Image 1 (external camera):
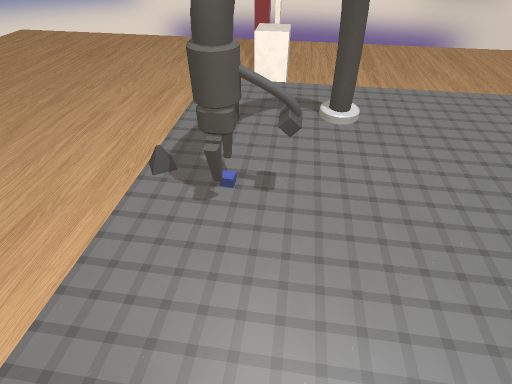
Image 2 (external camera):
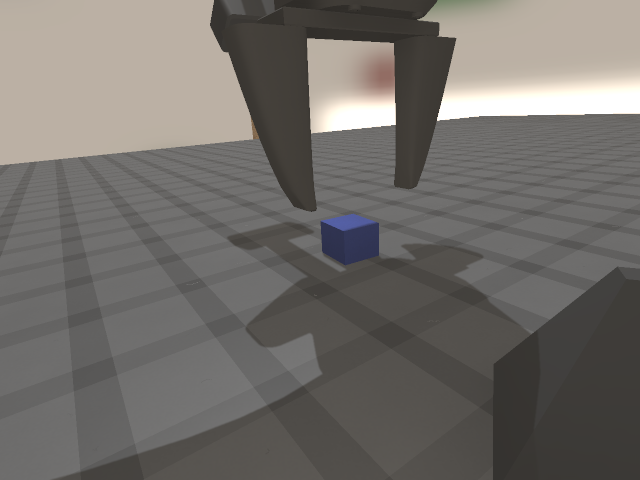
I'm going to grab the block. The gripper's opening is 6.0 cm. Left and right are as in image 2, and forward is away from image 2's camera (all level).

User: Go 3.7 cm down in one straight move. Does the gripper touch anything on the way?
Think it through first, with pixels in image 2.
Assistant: Path of the gripper's tip: [359, 197] to [361, 264]
Height above the table: 3.2 cm to -0.5 cm
After 3.3 cm, a finger hits the table at [396, 240].
Answer: Yes
